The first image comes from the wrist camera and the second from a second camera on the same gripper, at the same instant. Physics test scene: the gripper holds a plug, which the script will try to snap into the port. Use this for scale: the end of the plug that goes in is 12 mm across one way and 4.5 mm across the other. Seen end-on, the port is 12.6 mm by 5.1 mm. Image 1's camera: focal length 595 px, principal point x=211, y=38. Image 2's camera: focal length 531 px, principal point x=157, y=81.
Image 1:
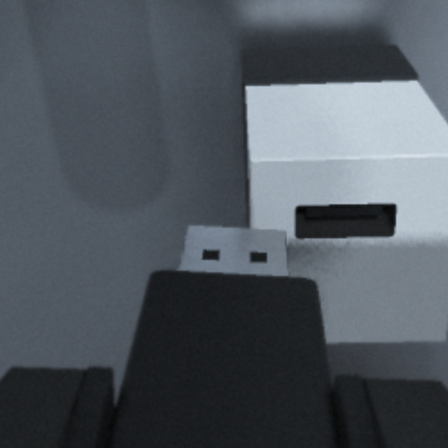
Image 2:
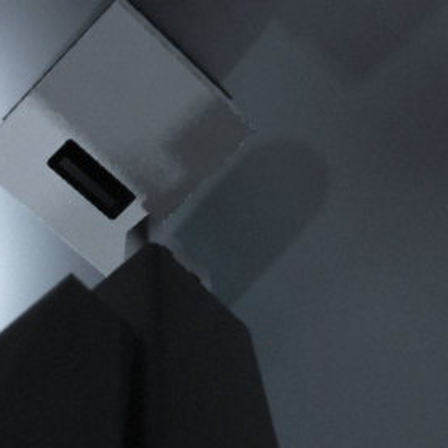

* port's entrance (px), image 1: x=345, y=221
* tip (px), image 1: x=235, y=242
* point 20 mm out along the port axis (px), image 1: x=384, y=357
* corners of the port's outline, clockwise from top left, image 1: x=294, y=205, x=397, y=203, x=394, y=236, x=294, y=238
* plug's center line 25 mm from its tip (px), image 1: x=226, y=427
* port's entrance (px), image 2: x=91, y=180
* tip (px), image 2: x=167, y=251
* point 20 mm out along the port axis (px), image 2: x=75, y=252
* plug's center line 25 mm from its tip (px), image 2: x=176, y=408
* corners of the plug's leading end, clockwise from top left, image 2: x=124, y=232, x=149, y=211, x=209, y=269, x=184, y=288
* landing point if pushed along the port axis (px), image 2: x=166, y=240
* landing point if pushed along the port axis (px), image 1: x=235, y=227
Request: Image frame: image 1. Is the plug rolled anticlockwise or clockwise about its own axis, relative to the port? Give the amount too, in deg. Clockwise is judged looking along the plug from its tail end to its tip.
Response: clockwise, 3 deg
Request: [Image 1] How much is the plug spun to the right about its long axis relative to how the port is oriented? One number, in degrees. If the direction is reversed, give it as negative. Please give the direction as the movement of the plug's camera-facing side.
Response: 3
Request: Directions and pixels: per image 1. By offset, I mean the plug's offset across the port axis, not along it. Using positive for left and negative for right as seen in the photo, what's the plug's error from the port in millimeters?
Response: +13.8 mm
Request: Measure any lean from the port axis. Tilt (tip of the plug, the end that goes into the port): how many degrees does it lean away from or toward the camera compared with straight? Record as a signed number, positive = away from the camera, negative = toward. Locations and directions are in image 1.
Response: 5°
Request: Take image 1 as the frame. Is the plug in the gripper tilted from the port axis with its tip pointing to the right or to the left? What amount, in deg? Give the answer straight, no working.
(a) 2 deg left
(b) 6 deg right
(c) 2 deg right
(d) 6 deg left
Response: c
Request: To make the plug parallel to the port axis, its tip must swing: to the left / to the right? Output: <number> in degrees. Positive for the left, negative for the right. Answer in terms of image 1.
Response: 2
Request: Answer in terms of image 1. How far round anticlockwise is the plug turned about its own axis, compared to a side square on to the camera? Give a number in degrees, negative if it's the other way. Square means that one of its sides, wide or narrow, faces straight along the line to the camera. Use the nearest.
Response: 1
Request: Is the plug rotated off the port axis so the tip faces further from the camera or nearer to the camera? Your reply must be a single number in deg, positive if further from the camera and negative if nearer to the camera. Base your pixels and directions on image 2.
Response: -5
